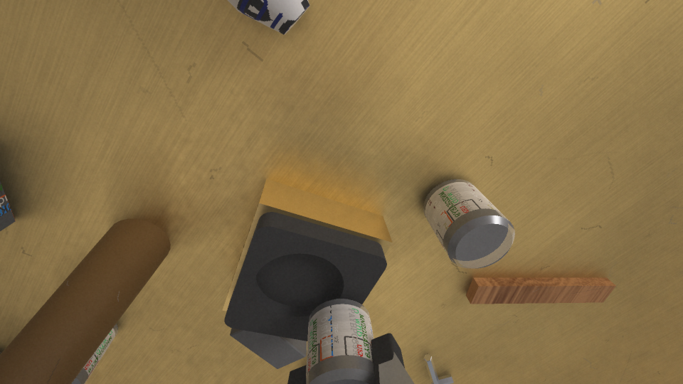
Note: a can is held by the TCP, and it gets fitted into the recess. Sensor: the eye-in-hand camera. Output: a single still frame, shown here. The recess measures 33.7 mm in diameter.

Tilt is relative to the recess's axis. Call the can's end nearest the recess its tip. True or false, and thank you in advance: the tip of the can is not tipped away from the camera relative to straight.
False
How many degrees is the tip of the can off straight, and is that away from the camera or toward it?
3°, away from the camera
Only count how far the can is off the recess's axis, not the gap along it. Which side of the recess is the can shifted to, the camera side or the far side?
The far side, 16.1 mm.
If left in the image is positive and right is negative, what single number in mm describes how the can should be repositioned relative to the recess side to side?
+15.2 mm
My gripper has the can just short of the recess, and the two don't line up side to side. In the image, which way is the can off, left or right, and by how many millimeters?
Right, 15.2 mm
